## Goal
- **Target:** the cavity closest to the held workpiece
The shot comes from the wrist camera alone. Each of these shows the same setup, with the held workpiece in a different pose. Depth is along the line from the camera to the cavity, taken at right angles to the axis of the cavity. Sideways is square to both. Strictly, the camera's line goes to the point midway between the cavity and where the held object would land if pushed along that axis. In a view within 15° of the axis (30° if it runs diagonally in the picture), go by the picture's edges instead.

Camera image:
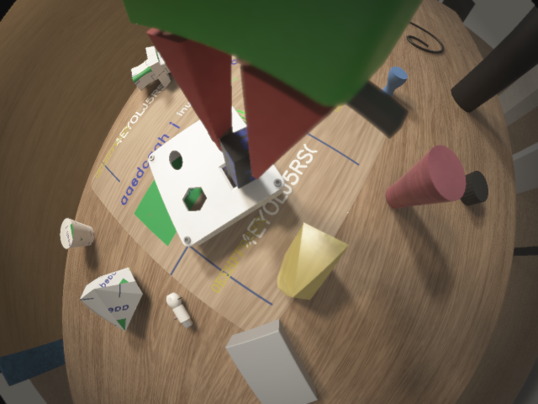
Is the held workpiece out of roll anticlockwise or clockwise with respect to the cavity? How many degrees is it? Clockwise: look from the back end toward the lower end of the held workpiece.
0°
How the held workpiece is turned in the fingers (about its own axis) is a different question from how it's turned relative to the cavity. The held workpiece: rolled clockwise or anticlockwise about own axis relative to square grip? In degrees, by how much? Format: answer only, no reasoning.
clockwise, 19°
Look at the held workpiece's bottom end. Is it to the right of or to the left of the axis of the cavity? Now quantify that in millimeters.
right, 2.7 mm

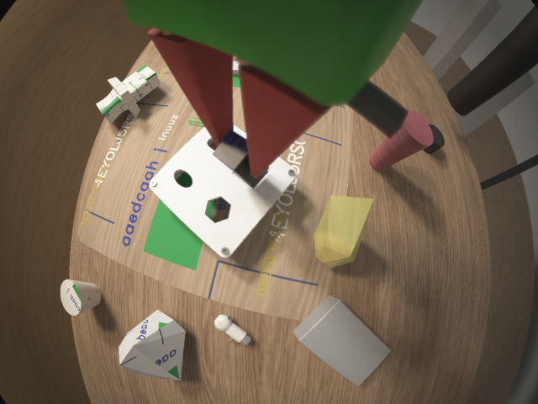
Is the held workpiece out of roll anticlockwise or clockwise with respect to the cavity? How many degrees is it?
0°
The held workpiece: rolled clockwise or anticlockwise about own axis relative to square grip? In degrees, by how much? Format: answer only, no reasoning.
anticlockwise, 1°
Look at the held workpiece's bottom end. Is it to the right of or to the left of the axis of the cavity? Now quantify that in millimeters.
right, 0.5 mm

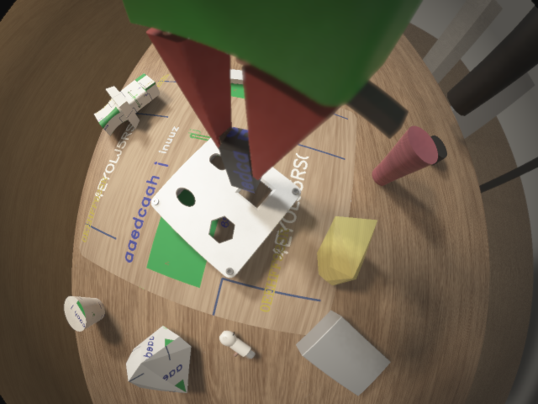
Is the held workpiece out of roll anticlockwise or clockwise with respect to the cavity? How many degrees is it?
anticlockwise, 18°
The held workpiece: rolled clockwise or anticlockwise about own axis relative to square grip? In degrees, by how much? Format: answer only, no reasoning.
anticlockwise, 18°
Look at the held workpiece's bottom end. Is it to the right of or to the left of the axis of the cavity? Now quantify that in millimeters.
left, 6.3 mm

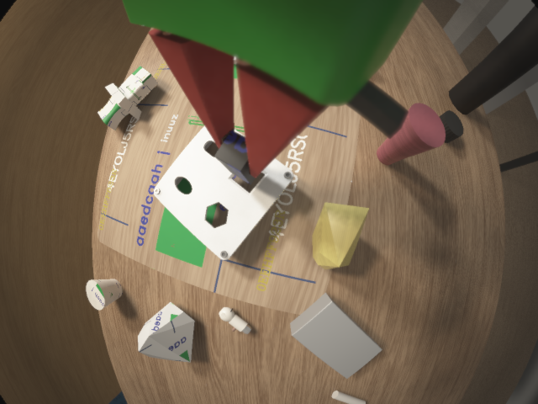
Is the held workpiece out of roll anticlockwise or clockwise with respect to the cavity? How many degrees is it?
anticlockwise, 7°
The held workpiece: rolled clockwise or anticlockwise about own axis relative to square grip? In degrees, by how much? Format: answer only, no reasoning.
anticlockwise, 7°
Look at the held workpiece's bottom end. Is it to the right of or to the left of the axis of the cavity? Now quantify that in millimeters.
right, 2.7 mm

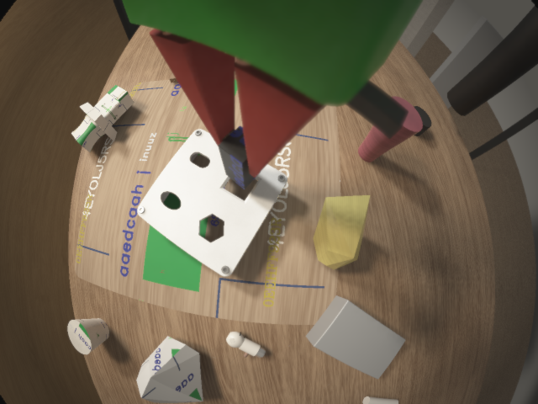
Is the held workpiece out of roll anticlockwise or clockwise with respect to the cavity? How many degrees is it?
clockwise, 8°
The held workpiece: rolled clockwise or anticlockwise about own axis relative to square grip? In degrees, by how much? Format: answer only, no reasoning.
0°
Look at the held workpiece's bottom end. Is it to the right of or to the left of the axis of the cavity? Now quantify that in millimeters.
right, 3.1 mm
